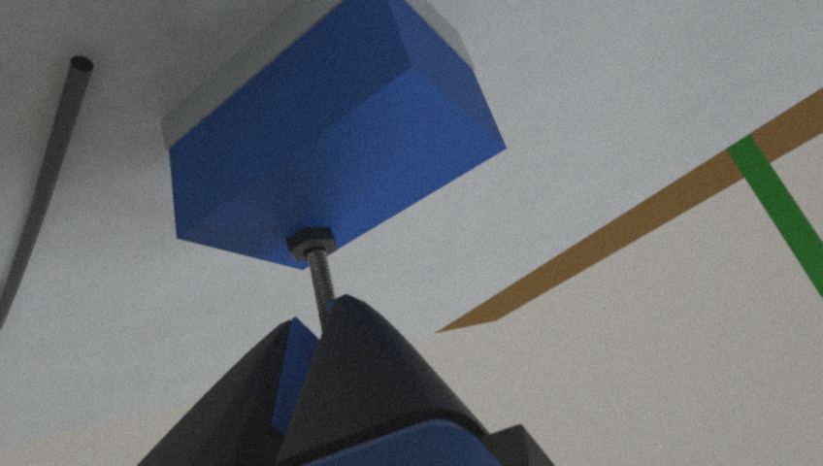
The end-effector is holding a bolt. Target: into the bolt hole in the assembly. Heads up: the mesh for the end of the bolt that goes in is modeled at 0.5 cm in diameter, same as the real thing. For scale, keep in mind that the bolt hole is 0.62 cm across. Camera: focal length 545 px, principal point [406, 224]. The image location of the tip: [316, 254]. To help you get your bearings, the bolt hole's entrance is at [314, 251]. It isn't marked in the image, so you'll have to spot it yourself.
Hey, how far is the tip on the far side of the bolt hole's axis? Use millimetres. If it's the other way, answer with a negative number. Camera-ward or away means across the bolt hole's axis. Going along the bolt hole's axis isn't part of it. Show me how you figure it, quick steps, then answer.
Tip at [316, 254], bolt hole at [314, 251]
Gap along the axis ≈ 1.9 mm
Pushed straight in, it lands at [315, 247]
Its miss has a component of 3.6 px nearer to the camera
Scale that way ≈ 1.74 px/mm
Offset = 3.6 / 1.74 = 2.1 mm
Final answer: -2.1
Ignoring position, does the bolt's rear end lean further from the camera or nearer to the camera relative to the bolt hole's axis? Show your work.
If it were straight, the bolt would be seen about 64° from end-on
It's seen about 59° from end-on
Its rear end leans 64 - 59 = 5° nearer to the camera, so its tip points further from the camera
Final answer: Nearer
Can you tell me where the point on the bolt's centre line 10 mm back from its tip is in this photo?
[323, 289]
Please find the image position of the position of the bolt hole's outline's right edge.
[325, 249]
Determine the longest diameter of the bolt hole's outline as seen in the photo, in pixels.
24
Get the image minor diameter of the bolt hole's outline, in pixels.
11
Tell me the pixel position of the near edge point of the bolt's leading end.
[315, 249]
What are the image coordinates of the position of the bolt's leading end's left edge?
[307, 256]
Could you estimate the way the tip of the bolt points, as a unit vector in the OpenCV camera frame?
[-0.25, -0.81, 0.52]
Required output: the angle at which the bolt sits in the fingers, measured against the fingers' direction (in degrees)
24
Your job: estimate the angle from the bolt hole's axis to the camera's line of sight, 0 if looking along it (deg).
64
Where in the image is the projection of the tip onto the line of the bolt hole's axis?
[315, 258]
